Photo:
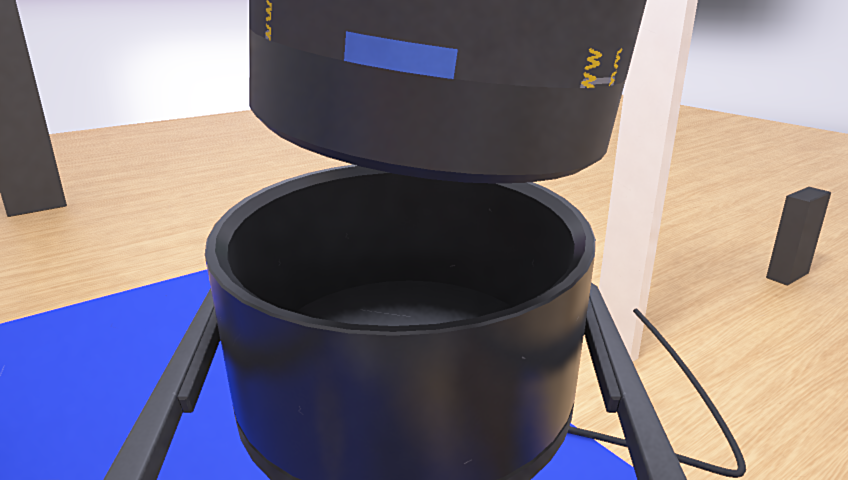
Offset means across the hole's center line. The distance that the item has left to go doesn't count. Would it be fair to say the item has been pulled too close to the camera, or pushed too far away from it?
pulled
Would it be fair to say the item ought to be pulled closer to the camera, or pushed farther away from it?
pushed
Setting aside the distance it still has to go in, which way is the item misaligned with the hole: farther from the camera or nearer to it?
Nearer
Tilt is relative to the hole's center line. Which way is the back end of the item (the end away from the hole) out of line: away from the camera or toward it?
Away from the camera
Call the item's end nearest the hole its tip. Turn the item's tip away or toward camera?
away
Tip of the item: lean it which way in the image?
Right
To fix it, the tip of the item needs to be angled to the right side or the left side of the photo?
It needs to be angled to the right side.
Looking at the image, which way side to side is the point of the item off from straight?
Left
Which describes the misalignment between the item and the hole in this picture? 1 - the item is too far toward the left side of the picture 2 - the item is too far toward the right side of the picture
2
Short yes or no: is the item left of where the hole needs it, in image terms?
No
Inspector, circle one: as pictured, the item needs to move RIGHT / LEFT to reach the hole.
Left
